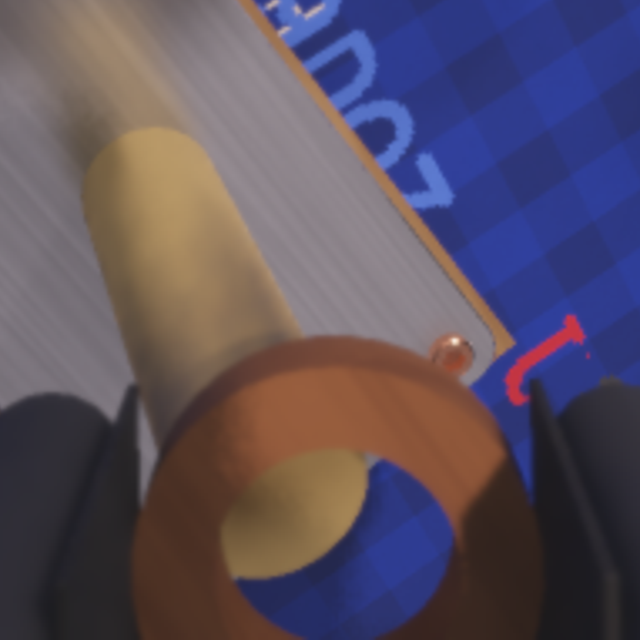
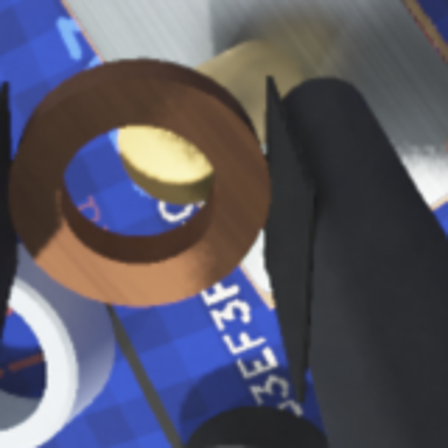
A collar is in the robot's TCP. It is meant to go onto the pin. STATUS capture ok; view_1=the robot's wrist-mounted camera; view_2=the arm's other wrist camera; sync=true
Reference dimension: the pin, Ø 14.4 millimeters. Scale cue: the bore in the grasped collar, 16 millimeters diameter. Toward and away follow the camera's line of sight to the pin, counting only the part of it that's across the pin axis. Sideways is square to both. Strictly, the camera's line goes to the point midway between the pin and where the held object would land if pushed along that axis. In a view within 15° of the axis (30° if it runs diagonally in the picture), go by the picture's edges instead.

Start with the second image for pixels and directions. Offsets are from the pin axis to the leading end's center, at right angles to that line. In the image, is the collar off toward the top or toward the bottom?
Bottom

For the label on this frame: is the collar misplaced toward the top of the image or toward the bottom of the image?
Bottom

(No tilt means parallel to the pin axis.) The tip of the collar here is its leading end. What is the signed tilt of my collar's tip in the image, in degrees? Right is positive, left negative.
-16.1°

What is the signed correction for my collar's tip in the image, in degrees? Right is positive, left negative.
16.1°

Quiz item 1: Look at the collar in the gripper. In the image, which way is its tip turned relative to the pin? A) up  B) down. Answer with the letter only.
A

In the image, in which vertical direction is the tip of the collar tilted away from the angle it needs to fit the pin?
Up
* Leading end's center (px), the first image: [336, 526]
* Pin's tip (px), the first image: [273, 489]
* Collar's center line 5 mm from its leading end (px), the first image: [337, 561]
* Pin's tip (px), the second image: [179, 144]
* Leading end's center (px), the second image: [139, 171]
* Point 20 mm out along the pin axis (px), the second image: [127, 182]
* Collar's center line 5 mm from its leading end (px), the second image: [139, 191]
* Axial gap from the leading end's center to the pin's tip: 7.5 mm
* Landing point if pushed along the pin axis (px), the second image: [157, 158]
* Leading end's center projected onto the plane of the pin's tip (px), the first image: [306, 462]

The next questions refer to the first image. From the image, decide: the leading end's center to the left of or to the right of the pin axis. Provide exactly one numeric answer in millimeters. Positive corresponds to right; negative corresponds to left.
2.9

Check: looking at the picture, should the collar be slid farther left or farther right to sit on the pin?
Farther left
